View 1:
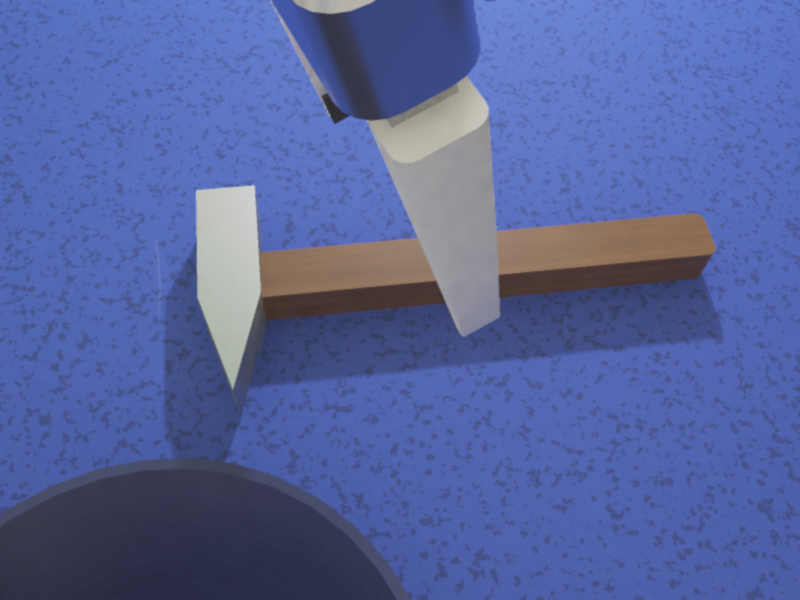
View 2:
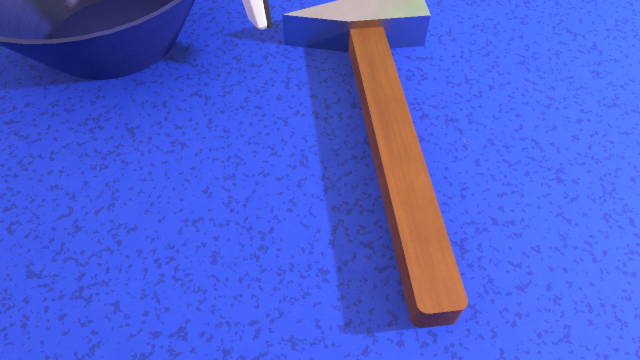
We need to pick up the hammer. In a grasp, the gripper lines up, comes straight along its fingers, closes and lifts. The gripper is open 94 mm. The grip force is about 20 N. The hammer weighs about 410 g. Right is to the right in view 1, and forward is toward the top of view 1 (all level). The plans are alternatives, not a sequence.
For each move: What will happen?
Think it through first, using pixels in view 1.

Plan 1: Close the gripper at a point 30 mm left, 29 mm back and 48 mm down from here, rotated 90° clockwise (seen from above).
Open fingertips: (201, 393) and (432, 301)
Their height above the table: 31 mm
Way in: clear.
Between the pads: nothing. They close 5 mm short of it.
Answer: The fingers miss it, and close on air.

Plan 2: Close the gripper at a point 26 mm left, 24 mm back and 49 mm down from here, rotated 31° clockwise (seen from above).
Open fingertips: (318, 451) and (348, 237)
Their height above the table: 30 mm
Way in: clear.
Between the pads: nothing. They close 9 mm short of it.
Answer: The fingers miss it, and close on air.

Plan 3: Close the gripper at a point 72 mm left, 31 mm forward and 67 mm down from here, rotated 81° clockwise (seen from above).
Open fingertips: (133, 295) and (325, 196)
Their height above the table: 12 mm
Way in: clear.
The fingers overlap it by 15 mm from their tips.
Width at the pads: 36 mm
Once gripped, the pads press on it head-on.
Weight: about 410 g
Center of mass: (262, 277)
The pads can hold that.
Answer: It's held firmly, and lifts cleanly.
